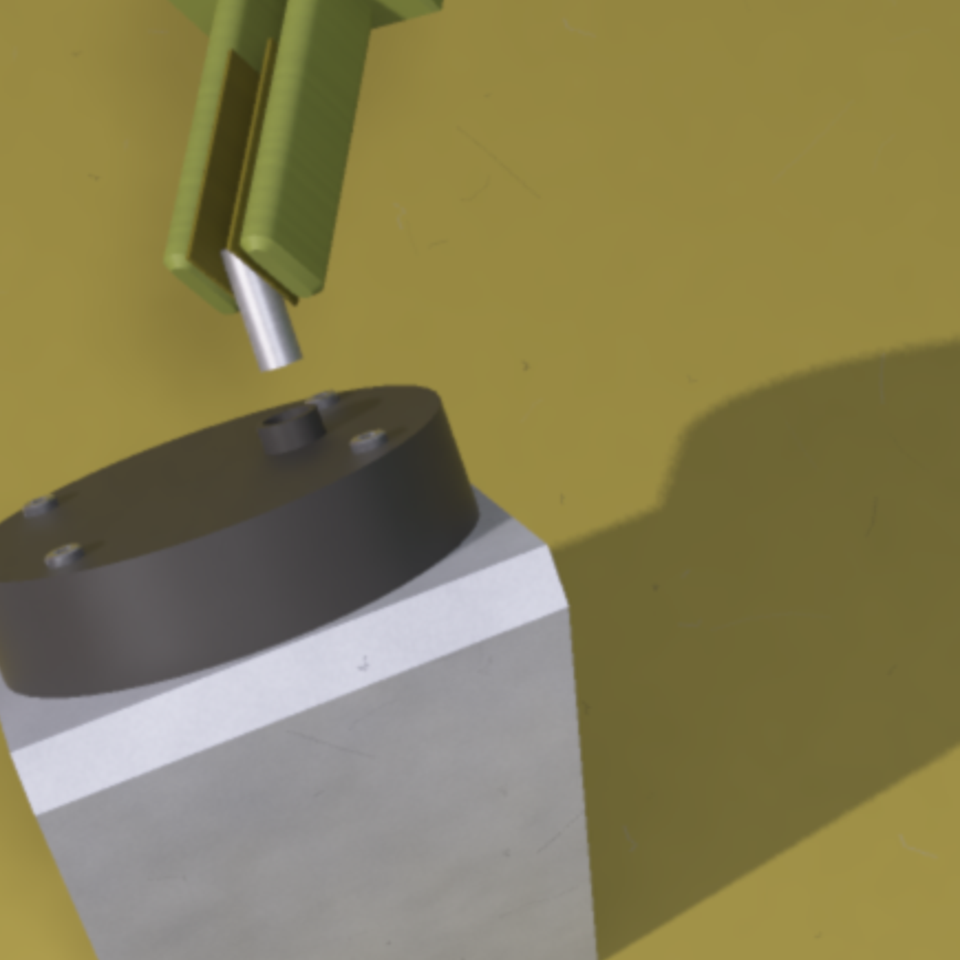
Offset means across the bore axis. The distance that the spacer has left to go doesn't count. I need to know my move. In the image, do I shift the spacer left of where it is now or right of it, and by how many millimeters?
Left of it, 2.3 mm
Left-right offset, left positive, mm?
-2.3 mm
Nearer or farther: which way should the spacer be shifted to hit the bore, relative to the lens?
Farther
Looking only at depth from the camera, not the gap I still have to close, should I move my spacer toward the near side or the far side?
Toward the far side.
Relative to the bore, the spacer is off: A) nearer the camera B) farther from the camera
A
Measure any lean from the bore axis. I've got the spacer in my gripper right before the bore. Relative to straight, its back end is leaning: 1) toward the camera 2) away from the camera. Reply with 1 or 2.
2
